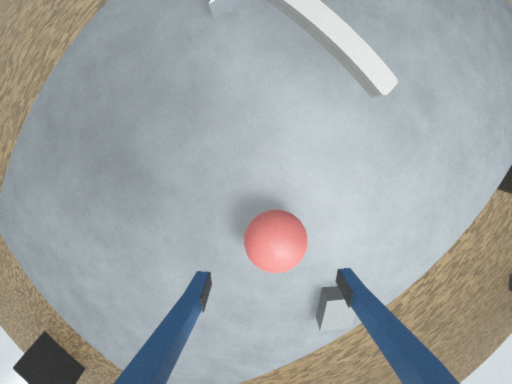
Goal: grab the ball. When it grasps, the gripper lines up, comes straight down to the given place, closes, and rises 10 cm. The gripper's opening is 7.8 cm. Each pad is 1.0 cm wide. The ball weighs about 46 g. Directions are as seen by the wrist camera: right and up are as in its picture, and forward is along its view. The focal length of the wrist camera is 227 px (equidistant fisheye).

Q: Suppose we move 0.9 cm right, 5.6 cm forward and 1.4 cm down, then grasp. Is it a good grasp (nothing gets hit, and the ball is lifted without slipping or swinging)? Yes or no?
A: No

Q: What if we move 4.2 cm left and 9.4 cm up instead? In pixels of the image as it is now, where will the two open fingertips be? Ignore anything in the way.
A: [148, 128] and [270, 122]

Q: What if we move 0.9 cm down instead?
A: [212, 291] and [335, 288]

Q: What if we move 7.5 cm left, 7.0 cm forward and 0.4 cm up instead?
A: [150, 241] and [229, 245]

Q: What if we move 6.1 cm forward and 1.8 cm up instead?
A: [224, 232] and [314, 231]

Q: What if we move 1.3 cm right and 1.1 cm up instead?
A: [232, 262] and [356, 257]
